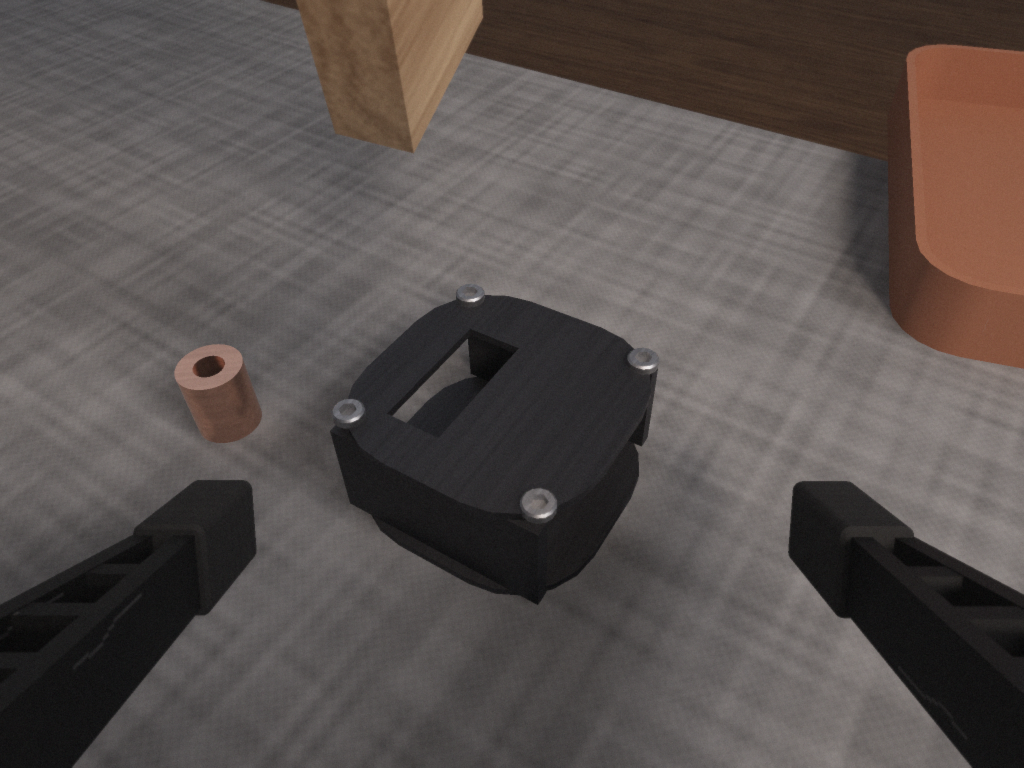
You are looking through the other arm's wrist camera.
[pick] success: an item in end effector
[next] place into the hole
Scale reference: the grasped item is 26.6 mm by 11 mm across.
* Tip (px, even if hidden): [413, 79]
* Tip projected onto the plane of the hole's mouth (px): [446, 375]
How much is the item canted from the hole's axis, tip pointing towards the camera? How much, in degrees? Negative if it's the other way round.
-19
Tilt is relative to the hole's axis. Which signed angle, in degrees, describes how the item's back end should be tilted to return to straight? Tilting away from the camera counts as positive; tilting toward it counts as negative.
+19°
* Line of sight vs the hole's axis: 46°
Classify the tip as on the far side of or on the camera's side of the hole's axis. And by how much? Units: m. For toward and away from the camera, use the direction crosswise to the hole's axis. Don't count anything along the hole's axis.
0.0014 m to the far side
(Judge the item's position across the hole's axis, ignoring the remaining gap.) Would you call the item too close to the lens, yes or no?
No
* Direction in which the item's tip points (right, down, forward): [0.01, 0.44, 0.90]
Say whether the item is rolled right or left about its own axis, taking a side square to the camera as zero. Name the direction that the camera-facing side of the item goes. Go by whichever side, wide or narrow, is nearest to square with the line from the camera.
Left
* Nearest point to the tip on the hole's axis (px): [424, 83]
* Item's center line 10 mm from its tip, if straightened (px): [404, 3]
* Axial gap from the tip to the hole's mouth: 0.0569 m
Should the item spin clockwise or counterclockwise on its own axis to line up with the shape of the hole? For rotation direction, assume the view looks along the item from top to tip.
Clockwise
